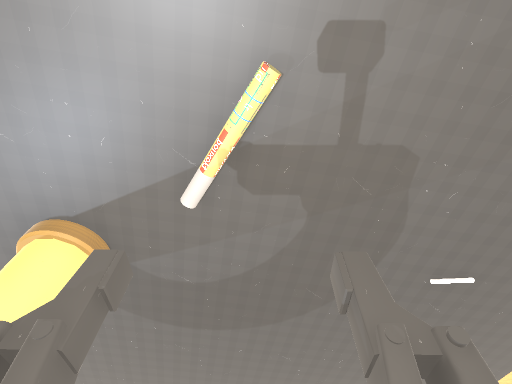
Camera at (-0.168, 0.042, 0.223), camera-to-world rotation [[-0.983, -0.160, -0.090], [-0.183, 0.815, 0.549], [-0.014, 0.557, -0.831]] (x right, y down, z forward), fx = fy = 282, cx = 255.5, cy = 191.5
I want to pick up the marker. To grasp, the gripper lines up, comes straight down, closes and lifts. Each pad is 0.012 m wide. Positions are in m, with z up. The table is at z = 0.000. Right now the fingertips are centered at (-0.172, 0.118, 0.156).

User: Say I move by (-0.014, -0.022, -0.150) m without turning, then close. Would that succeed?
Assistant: Yes.

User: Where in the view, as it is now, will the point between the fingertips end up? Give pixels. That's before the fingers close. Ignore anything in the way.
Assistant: (271, 92)

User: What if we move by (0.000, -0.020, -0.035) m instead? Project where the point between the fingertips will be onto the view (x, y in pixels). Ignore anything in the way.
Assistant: (244, 165)

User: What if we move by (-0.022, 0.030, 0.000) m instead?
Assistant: (272, 320)

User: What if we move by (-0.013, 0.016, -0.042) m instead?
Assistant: (259, 224)

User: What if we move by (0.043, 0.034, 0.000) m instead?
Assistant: (111, 305)
